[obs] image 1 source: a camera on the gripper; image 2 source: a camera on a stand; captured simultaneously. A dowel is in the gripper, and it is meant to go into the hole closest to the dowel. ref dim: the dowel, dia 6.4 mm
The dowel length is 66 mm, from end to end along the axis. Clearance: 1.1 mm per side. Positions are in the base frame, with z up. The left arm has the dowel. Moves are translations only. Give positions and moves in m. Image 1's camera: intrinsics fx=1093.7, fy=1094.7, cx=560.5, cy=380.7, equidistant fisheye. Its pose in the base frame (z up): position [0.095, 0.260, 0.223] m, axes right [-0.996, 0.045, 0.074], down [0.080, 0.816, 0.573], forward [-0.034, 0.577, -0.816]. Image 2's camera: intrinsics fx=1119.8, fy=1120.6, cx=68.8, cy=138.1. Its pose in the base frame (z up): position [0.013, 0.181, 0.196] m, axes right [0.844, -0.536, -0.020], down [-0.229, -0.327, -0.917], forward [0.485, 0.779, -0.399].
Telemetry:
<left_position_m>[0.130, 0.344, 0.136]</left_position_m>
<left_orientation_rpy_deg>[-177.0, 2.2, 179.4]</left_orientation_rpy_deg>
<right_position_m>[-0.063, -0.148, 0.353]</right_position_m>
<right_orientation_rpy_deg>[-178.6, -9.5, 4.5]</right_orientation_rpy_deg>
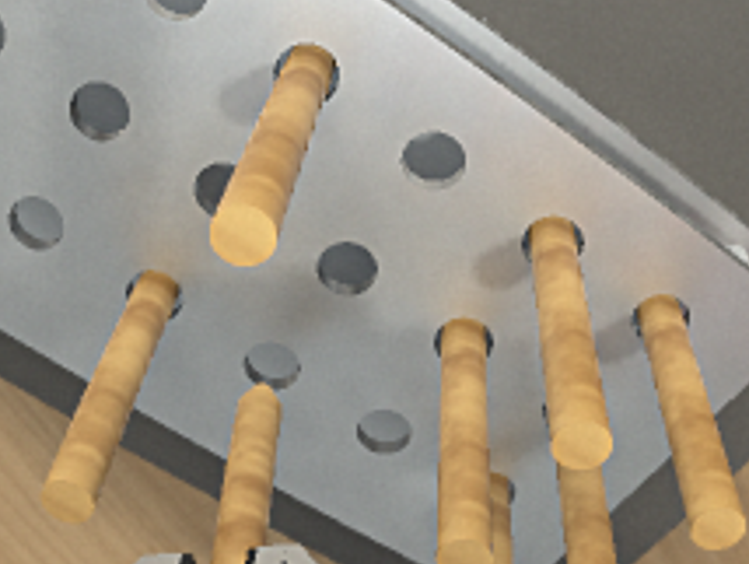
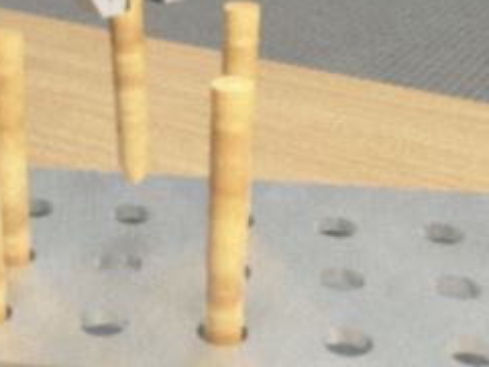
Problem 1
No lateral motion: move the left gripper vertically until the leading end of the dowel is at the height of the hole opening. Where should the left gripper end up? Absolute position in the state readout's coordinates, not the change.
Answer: [0.130, 0.344, 0.128]
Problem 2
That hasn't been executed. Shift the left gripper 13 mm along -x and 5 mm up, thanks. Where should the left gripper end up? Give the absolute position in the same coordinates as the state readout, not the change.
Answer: [0.117, 0.344, 0.141]
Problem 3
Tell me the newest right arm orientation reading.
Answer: [-178.6, -9.5, 4.5]
